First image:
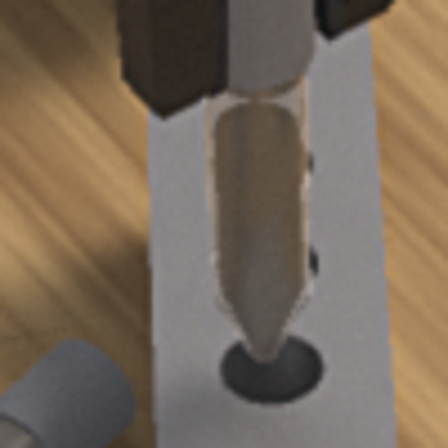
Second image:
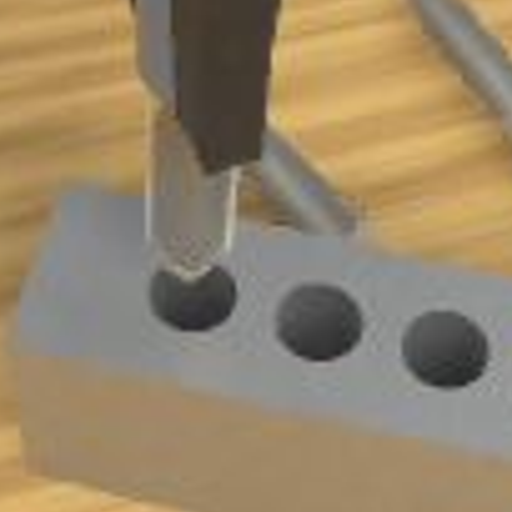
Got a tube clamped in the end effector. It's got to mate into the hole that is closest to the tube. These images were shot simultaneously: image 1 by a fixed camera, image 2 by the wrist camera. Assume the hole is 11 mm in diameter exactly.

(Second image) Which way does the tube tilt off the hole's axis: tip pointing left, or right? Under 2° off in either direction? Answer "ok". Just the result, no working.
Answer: ok

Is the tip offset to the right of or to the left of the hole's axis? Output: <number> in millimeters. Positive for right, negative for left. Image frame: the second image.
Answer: -1
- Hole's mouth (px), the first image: [271, 368]
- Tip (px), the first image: [263, 353]
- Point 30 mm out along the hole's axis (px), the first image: [265, 152]
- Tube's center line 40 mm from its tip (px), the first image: [254, 59]
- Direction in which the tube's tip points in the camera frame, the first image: [0.00, 0.62, 0.78]
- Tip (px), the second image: [187, 273]
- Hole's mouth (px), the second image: [192, 293]
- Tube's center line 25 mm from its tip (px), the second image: [192, 156]
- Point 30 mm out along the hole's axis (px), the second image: [199, 153]
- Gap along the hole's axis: 3 mm
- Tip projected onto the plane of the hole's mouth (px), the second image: [187, 286]
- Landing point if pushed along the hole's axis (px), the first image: [264, 374]
